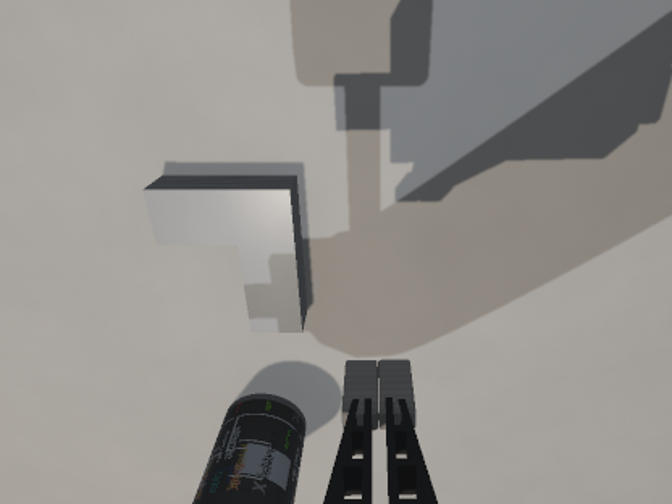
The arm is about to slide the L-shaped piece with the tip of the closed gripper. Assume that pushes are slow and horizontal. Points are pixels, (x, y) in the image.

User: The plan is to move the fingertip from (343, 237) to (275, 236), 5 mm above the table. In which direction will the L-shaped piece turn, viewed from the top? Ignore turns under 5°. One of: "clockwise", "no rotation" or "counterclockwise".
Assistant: no rotation
